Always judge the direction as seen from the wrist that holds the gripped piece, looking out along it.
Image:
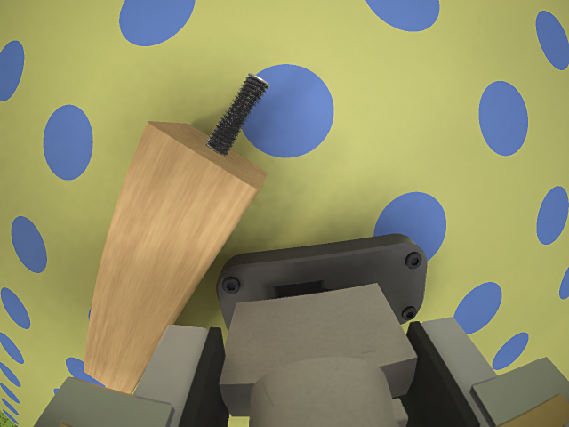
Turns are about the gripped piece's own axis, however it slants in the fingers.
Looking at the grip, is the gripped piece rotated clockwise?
No
